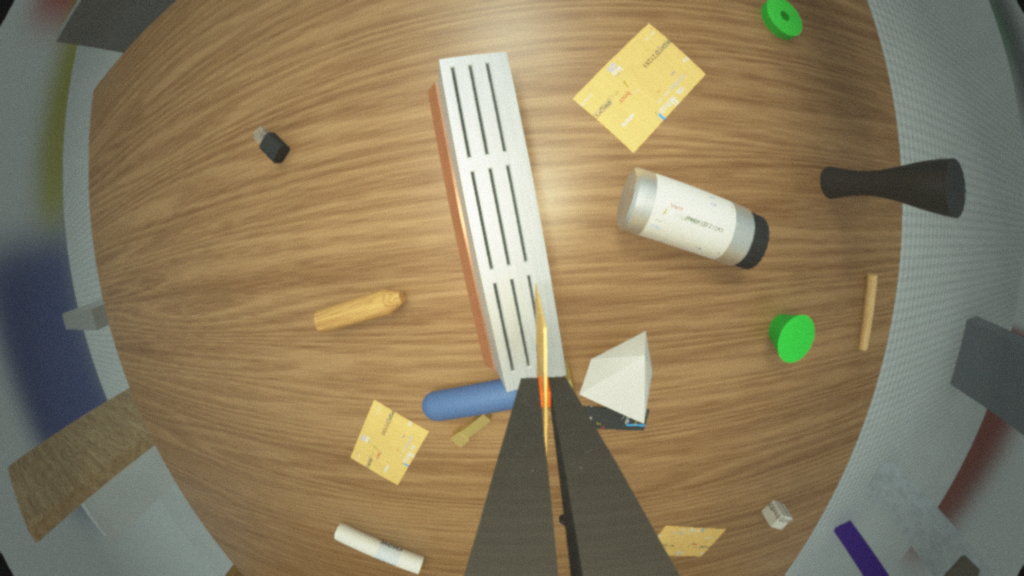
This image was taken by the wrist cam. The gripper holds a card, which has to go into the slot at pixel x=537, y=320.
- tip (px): (536,331)
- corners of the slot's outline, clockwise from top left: (527,277), (530,276), (545,360), (543,361)
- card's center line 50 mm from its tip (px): (540,365)
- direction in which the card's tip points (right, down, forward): [0.02, -0.17, 0.99]
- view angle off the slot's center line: 22.6°
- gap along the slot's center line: 1.24 cm
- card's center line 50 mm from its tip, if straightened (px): (569,365)
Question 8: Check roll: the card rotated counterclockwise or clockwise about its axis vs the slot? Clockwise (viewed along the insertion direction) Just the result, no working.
clockwise
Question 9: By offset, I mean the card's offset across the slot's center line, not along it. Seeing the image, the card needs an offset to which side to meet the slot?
The right
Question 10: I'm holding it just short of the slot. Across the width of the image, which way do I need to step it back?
To the right.
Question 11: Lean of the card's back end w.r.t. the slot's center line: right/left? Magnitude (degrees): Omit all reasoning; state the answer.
left, 14.2°
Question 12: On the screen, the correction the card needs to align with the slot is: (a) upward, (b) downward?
(a) upward
